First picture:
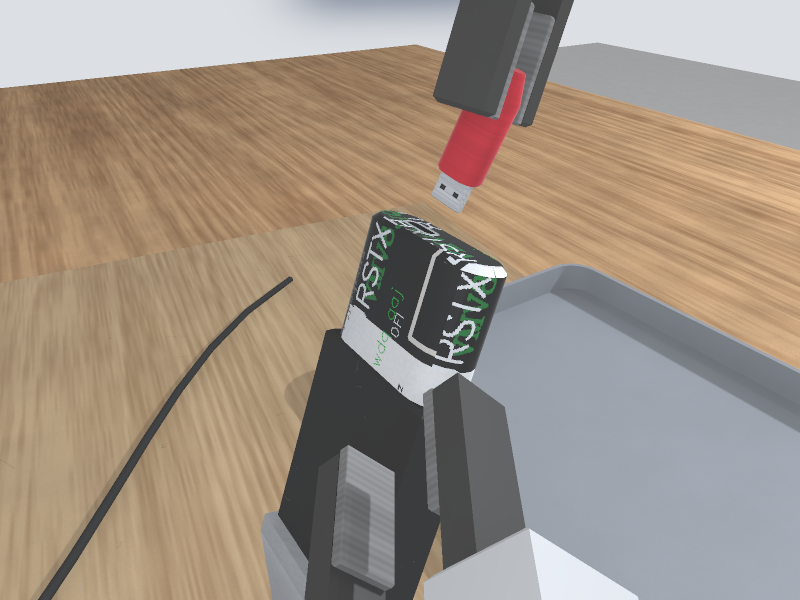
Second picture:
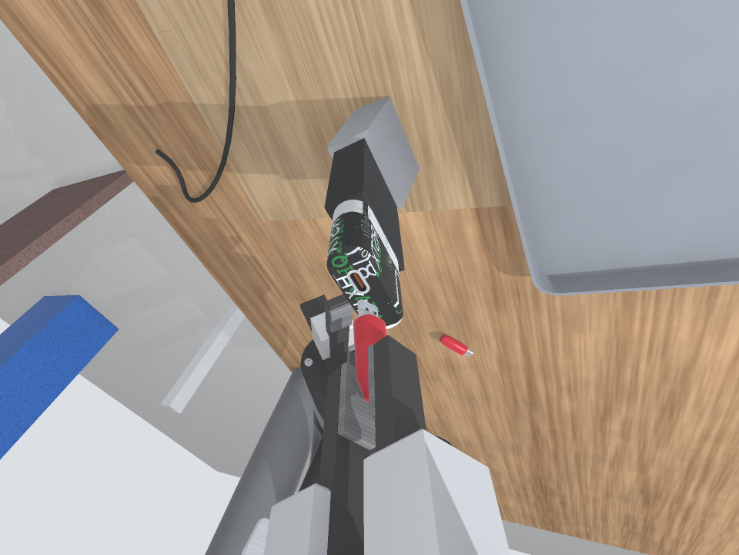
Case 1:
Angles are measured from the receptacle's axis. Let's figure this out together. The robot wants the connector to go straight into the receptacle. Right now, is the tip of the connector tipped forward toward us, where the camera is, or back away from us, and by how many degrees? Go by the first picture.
Back away from us, 11 degrees.

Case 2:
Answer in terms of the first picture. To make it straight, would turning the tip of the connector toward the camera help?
Yes

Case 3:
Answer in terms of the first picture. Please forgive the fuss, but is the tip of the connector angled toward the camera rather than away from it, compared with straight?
No

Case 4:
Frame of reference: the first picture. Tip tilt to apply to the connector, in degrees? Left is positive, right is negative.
-8°

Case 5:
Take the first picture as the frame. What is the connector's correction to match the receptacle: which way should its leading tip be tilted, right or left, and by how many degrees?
Right, 8 degrees

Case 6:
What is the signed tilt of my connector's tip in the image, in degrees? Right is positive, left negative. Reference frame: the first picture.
-8°

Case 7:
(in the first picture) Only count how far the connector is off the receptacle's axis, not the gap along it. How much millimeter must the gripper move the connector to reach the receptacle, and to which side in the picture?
3.8 mm to the left

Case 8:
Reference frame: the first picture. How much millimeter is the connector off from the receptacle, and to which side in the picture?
3.8 mm to the right

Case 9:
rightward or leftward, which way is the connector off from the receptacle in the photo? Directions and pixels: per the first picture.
rightward

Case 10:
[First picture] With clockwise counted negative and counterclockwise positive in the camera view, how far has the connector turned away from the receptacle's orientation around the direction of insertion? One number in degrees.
+20°

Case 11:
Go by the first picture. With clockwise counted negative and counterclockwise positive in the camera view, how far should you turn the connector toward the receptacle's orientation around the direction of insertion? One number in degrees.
-20°

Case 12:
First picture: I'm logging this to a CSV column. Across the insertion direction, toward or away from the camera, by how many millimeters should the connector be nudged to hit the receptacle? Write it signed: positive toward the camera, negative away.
-2.4
